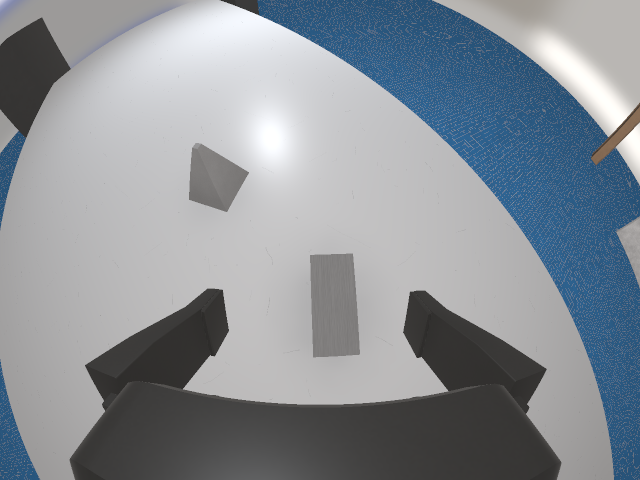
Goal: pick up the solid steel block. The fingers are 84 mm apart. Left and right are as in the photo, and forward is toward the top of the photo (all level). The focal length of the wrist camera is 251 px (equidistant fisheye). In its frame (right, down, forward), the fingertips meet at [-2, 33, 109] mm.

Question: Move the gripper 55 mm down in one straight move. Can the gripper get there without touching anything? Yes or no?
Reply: No

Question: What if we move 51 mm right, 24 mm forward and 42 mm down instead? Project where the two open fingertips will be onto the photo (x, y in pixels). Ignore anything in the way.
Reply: [329, 282] and [449, 279]

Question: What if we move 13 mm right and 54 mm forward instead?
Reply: [262, 208] and [418, 211]

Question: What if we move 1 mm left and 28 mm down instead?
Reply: [240, 316] and [387, 317]

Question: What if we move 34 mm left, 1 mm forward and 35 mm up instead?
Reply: [123, 288] and [343, 302]

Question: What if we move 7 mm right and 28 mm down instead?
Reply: [254, 317] and [401, 316]

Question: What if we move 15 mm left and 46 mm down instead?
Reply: [229, 317] and [359, 321]

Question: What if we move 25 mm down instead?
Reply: [240, 315] and [391, 317]
